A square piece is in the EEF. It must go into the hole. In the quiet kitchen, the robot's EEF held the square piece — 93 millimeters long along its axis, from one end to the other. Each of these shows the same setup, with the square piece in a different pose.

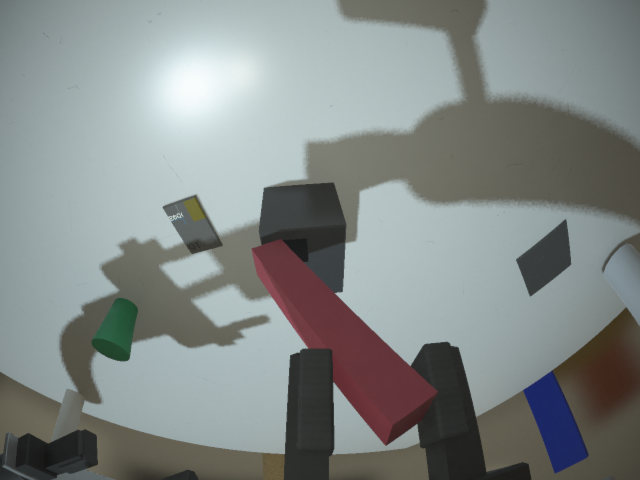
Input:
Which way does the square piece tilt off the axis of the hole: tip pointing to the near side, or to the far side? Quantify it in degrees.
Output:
Far side, 14°
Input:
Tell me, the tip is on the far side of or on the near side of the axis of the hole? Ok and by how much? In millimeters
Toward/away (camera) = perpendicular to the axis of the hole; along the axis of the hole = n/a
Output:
Near side, 0.4 mm
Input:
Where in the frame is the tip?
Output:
[268, 257]
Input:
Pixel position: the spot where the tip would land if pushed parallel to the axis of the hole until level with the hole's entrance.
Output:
[268, 250]
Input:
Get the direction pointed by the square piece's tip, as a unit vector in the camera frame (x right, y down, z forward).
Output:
[-0.50, -0.40, 0.77]

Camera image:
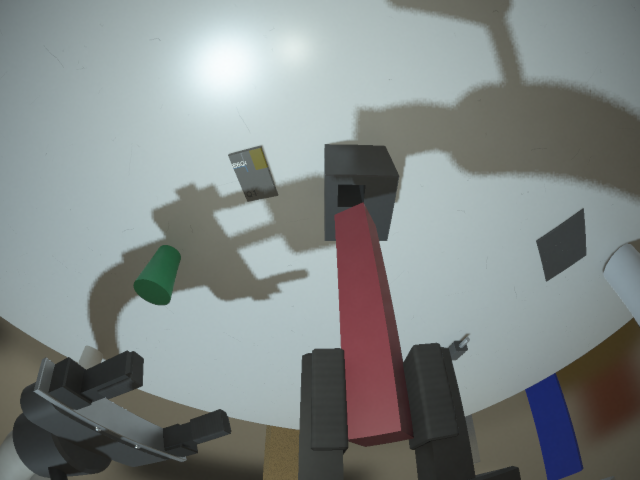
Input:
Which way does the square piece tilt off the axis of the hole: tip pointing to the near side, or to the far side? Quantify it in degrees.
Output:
Far side, 2°
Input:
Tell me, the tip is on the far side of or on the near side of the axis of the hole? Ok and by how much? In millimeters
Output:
Near side, 5.6 mm
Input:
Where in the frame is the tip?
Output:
[355, 220]
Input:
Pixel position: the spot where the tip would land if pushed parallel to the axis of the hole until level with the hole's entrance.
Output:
[350, 187]
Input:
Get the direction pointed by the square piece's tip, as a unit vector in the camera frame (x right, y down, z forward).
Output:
[0.01, -0.64, 0.77]
